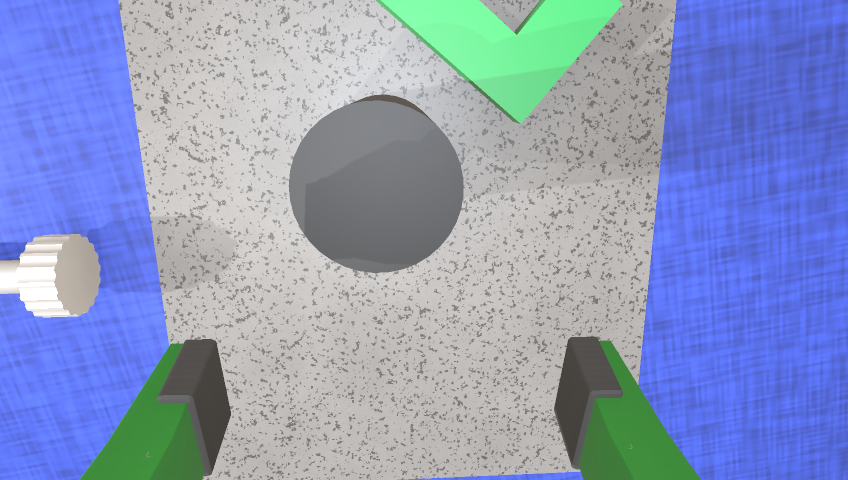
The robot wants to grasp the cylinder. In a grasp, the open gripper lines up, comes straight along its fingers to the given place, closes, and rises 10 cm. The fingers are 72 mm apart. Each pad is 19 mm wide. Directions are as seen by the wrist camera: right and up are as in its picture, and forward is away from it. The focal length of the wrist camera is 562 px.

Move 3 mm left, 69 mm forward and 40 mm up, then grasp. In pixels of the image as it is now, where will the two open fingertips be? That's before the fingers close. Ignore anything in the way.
(289, 208) and (502, 209)

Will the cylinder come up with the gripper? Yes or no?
Yes

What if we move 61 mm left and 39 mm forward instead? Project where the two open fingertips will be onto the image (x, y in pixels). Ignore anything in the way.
(56, 343) and (313, 342)

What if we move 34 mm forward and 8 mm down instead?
(268, 376) and (530, 373)

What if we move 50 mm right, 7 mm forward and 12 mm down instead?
(458, 425) and (768, 420)

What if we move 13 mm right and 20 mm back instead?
(256, 406) and (657, 401)

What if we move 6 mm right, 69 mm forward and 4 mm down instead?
(317, 338) and (530, 337)
